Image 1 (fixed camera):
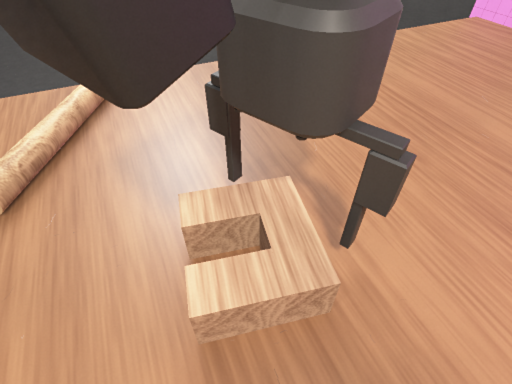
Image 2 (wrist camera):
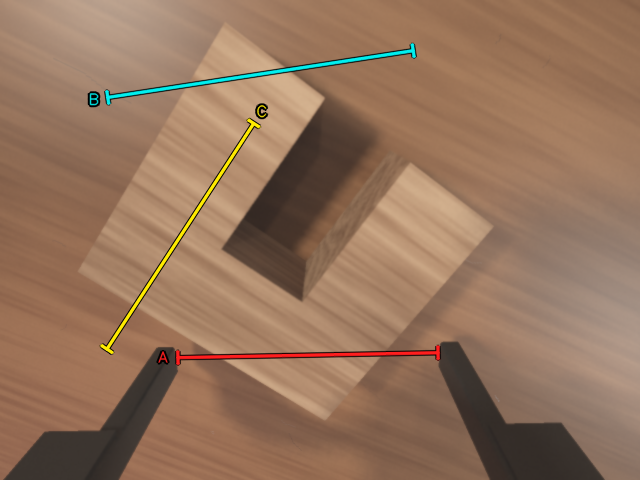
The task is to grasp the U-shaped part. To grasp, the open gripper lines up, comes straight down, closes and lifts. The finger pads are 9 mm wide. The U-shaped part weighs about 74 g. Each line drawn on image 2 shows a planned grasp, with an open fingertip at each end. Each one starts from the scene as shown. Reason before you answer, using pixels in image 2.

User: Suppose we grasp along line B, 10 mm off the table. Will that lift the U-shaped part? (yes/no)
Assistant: Open fingertips: (107, 97) and (413, 50)
Way in: clear.
The fingers overlap it by 20 mm from their tips.
They meet a corner or a slope.
That's too steep for friction to hold.
Answer: no

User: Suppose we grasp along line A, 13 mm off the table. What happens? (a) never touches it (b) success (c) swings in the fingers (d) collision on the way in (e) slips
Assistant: Open fingertips: (177, 357) and (438, 352)
Way in: clear.
The fingers overlap it by 18 mm from their tips.
They meet a corner or a slope.
That's too steep for friction to hold.
Answer: e
